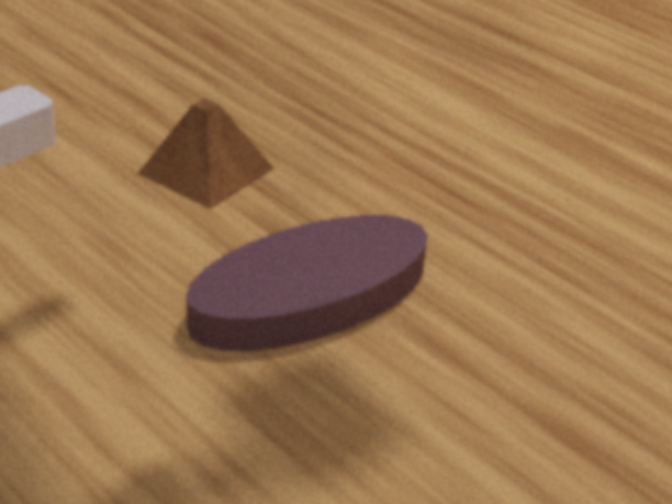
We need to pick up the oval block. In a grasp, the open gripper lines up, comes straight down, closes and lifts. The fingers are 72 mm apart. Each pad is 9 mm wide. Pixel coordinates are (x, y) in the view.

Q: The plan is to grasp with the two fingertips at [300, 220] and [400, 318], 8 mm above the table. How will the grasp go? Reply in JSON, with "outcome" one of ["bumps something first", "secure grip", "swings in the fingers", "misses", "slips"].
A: {"outcome": "secure grip"}
